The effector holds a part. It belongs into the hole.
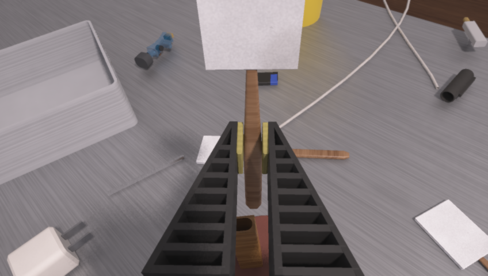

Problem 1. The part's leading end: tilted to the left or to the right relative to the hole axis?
left

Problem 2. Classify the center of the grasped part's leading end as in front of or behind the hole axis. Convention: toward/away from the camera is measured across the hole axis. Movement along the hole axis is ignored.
behind

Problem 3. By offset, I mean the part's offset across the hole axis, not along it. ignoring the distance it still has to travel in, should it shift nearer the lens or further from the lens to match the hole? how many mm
nearer the lens, 2 mm
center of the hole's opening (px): [241, 224]
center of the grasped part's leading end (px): [253, 207]
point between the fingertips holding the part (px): [252, 133]
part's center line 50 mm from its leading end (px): [252, 143]
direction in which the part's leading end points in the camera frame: [0.03, 0.68, 0.74]
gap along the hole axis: 11 mm
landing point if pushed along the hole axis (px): [255, 217]
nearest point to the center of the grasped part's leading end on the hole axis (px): [239, 214]
